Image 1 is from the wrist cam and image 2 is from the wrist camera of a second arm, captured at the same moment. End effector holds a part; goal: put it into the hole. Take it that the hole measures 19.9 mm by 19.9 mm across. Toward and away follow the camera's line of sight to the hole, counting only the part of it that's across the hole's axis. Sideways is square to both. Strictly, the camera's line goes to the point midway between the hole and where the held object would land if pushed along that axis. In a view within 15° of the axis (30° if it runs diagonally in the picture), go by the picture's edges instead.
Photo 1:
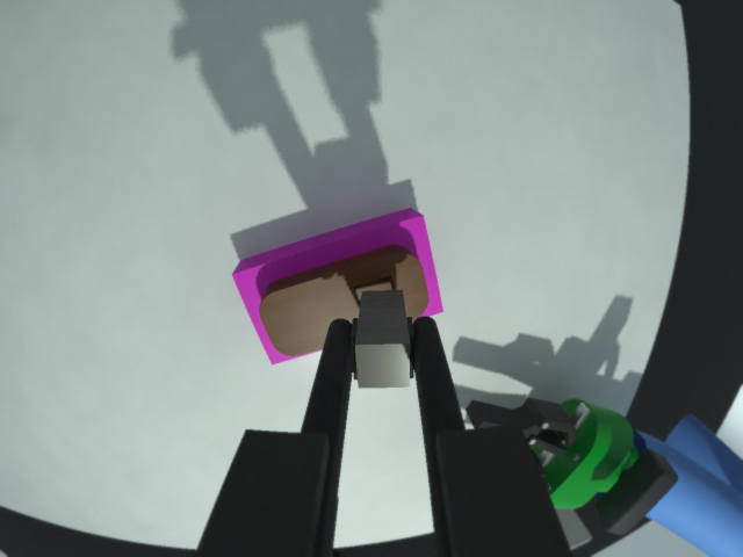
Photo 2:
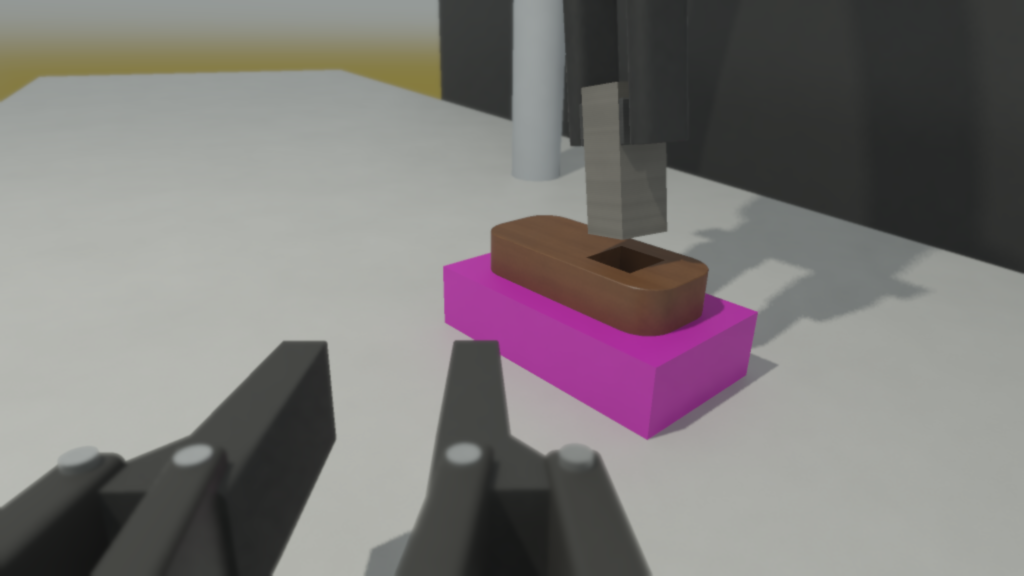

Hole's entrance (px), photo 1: [377, 298]
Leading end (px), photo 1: [382, 308]
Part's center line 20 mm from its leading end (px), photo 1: [383, 328]
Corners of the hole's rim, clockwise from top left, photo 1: [353, 287], [391, 275], [399, 309], [363, 320]
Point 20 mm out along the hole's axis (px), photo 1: [384, 315]
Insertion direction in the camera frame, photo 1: [-0.16, -0.34, 0.93]
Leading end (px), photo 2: [627, 232]
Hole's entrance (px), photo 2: [625, 258]
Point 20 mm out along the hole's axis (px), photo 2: [630, 204]
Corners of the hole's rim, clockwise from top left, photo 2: [585, 257], [621, 245], [665, 260], [629, 273]
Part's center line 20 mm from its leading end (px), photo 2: [625, 174]
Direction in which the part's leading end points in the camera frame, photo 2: [0.07, 0.97, 0.24]
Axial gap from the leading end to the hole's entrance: 0.0102 m
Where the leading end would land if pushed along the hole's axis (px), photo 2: [624, 260]
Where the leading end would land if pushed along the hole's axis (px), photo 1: [379, 300]
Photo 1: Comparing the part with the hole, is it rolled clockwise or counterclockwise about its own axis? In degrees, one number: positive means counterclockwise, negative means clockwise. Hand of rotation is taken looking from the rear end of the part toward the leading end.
-12
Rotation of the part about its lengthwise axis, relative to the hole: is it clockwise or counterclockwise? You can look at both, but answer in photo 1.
Clockwise
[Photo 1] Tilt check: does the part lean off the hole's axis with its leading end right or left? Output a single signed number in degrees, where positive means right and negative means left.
10
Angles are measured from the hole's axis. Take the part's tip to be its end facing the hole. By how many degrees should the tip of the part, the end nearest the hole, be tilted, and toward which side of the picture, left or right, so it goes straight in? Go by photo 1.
10° to the left
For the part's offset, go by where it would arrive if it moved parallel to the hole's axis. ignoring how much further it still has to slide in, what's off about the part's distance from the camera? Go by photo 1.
it's too far
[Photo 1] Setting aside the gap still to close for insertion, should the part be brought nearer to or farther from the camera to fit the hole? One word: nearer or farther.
nearer
